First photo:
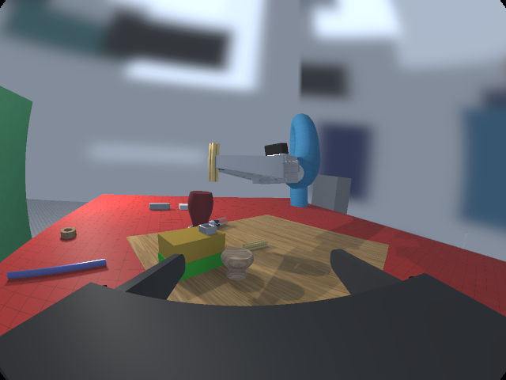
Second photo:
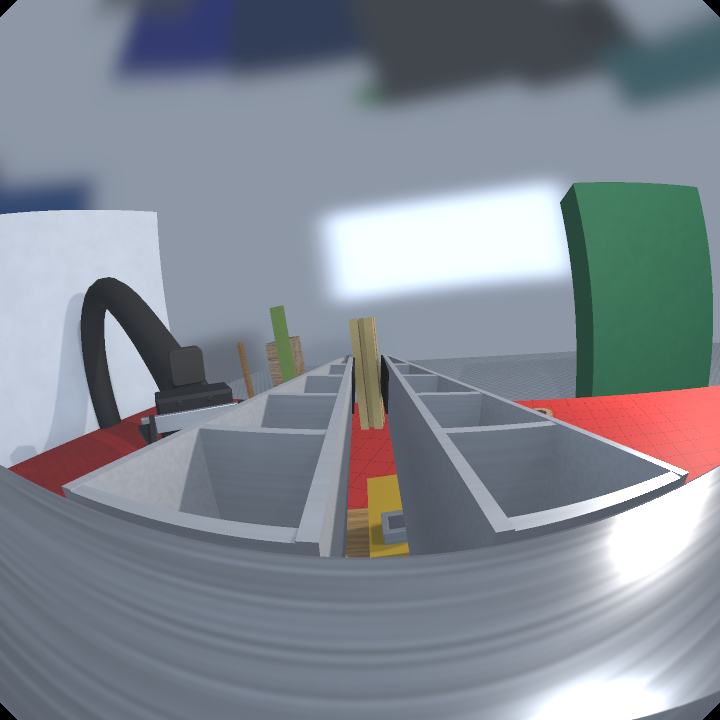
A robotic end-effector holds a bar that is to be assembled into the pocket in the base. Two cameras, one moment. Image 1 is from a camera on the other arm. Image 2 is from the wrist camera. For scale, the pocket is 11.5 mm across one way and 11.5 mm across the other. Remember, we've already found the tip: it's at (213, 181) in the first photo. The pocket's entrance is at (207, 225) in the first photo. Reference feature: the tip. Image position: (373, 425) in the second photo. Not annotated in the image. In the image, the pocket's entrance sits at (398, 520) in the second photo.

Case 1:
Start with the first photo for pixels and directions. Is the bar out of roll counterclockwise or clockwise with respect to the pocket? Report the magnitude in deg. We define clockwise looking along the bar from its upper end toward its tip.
10 deg clockwise
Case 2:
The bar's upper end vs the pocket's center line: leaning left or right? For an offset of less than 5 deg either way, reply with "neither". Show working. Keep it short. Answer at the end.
Tip at (213, 181)
50 mm back along its center line: (214, 143)
If it were straight, that would be at (216, 143)
The difference has a component of 1.7 px left
At about 0.76 px/mm, that's 1.7 / 0.76 = 2.2 mm
Its upper end leans asin(2.2 / 50) = 3° that way, so its tip points right
Answer: neither
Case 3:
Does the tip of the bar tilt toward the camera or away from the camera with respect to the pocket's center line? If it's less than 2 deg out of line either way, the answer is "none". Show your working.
If it were straight, the bar would be seen about 85° from end-on
It's seen about 86° from end-on
Its upper end leans 86 - 85 = 1° away from the camera, so its tip points toward the camera
Answer: none
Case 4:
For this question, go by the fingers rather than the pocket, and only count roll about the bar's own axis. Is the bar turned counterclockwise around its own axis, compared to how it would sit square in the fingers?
no
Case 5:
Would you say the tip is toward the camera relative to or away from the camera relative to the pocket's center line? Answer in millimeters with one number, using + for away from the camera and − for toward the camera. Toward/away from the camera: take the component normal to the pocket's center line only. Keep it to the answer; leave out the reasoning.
-4.4
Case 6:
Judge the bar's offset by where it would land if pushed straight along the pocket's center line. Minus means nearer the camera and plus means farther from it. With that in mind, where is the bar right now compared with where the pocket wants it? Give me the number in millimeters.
-4.4 mm
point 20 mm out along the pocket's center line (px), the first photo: (208, 211)
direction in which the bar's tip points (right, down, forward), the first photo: [-0.04, 0.99, 0.10]
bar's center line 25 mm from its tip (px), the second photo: (367, 374)
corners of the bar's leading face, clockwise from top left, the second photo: (364, 421), (384, 420), (382, 428), (361, 429)
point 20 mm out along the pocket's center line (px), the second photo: (395, 492)
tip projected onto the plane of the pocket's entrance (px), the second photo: (387, 522)
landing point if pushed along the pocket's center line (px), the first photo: (211, 226)
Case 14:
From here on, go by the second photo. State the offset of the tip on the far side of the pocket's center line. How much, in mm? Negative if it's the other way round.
-0.6
